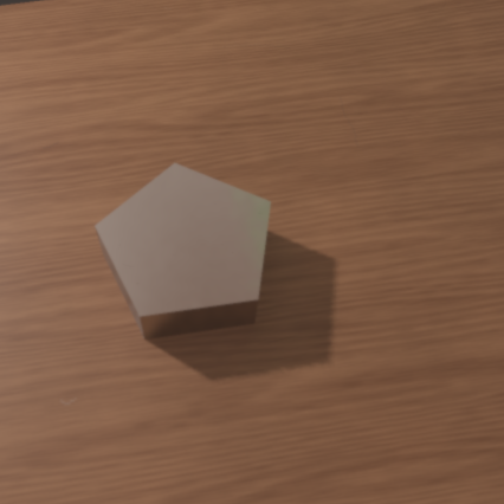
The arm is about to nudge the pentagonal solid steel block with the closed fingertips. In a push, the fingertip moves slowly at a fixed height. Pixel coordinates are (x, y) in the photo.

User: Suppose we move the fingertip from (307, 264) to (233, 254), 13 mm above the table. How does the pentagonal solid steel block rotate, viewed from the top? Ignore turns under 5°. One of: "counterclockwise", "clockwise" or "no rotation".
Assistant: no rotation
